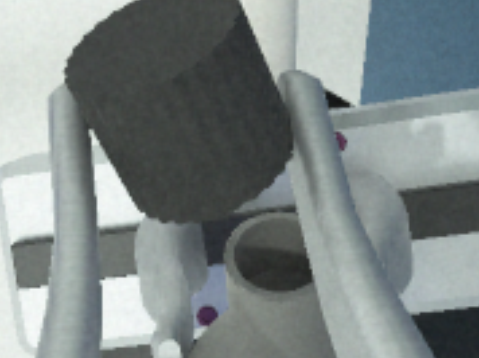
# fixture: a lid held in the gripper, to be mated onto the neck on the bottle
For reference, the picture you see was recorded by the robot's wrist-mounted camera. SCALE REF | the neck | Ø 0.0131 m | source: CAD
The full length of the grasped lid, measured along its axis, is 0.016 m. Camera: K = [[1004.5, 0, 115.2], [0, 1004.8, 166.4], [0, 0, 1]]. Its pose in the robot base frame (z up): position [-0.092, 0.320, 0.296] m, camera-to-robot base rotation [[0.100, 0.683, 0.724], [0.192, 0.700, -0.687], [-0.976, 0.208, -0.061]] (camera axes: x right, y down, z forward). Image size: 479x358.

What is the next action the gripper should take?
Swing the lid's tail end 17 degrees to the right and 11 degrees toward the viewer, pivoting on its leading end. Move the lid 6.8 mm to the right and 0.7 mm away from the viewer. Then guide it straight on.

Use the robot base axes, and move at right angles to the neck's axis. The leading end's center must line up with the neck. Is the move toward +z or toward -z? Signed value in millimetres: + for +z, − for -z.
-6.8

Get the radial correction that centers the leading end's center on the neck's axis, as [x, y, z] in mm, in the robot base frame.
[-0.3, 0.9, -6.8]

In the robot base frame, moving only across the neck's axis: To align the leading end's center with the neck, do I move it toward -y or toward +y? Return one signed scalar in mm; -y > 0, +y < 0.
-0.9

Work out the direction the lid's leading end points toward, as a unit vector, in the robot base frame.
[0.93, 0.23, -0.29]
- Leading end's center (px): (211, 161)
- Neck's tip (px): (279, 254)
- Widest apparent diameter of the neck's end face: 113 px
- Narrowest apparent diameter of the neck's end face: 90 px
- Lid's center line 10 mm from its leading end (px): (174, 87)
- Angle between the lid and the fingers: 109 degrees
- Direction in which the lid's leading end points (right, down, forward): [0.42, 0.73, 0.53]

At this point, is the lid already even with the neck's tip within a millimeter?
No
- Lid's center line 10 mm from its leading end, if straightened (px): (204, 93)
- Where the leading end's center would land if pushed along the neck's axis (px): (221, 261)
